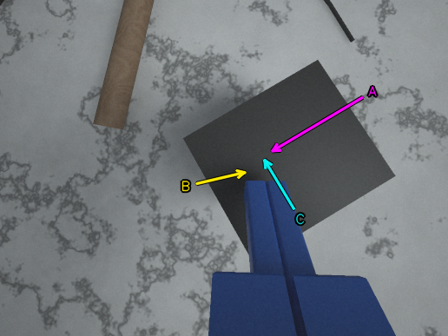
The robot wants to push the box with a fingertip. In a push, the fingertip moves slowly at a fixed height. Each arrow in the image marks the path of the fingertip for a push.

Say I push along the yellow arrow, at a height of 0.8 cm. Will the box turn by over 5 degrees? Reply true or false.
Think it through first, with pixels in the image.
The push goes from (197, 183) to (244, 172).
In the image, it goes mostly right.
The center of mass is at (267, 154). Projected to the push's height, it's at (259, 152).
The push's line passes below the center of mass.
Pushing right, below the center of mass, turns it counterclockwise.
Answer: true
